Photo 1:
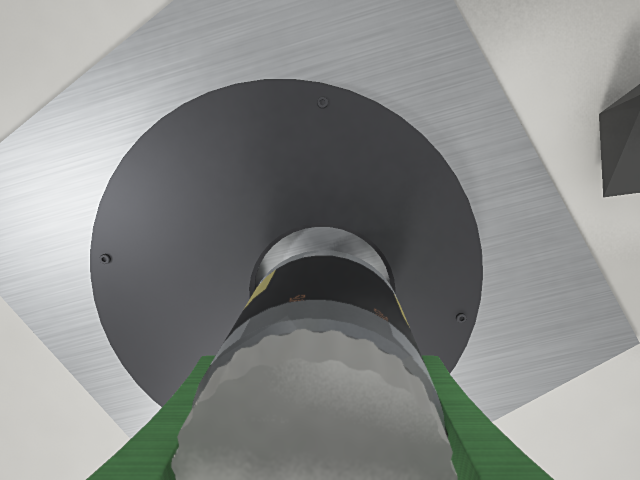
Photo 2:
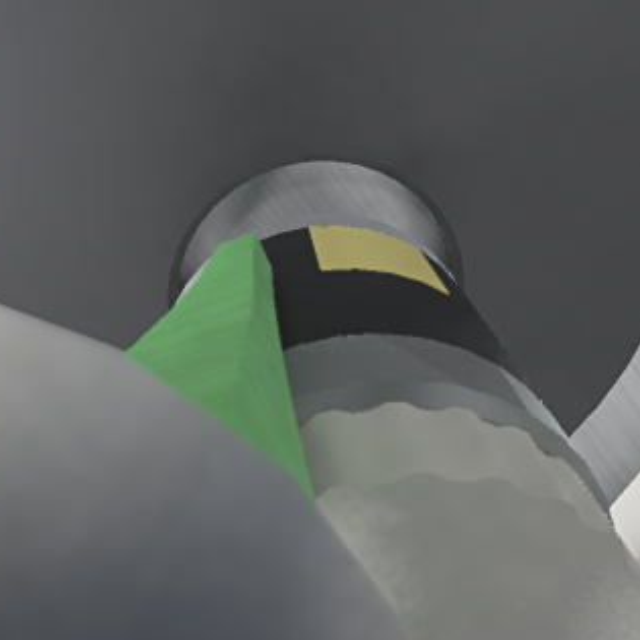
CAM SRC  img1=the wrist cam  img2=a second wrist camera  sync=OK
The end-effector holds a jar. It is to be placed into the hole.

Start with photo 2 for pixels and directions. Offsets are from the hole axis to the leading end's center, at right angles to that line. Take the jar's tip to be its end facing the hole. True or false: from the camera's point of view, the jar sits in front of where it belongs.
False
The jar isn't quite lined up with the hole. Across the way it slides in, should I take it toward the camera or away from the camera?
toward
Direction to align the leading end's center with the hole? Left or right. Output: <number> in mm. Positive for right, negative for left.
3.0
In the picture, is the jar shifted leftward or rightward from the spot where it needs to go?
It's shifted leftward.
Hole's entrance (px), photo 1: (322,295)
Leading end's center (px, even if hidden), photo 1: (324,321)
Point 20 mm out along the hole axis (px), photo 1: (321,313)
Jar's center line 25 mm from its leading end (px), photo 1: (322,353)
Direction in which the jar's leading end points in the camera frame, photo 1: [0.05, -0.22, 0.98]
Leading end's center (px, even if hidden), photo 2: (319,355)
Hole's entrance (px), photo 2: (319,298)
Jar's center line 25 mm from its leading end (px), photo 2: (335,427)
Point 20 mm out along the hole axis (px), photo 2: (331,341)
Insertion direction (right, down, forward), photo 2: [-0.13, -0.29, 0.95]
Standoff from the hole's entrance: 21.4 mm
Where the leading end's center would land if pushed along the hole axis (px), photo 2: (308,308)
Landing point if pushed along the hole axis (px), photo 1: (324,301)
